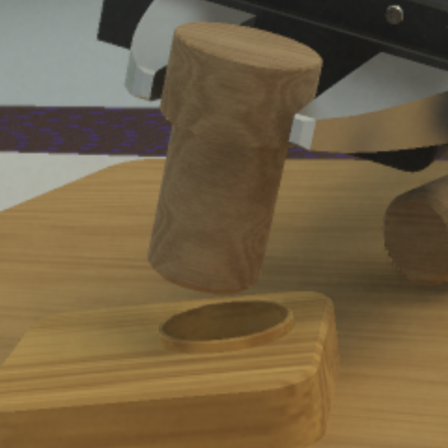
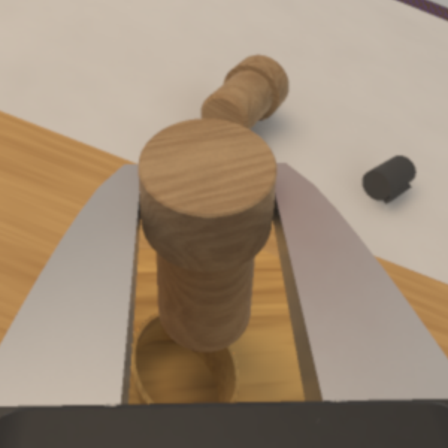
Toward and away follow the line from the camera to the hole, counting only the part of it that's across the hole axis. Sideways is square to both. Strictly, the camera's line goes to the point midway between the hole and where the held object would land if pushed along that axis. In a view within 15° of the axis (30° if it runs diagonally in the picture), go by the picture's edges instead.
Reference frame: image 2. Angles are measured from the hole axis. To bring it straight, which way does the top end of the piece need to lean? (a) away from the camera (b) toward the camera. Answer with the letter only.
a
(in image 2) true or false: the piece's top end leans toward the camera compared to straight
true
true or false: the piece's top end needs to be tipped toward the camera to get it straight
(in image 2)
false
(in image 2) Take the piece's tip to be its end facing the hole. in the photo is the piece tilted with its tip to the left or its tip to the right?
right
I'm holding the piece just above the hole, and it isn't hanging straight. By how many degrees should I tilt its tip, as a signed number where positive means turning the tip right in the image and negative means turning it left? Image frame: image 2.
-16°
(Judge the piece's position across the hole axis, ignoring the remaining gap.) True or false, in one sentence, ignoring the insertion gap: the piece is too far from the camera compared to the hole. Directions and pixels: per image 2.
True, it is too far from the camera.
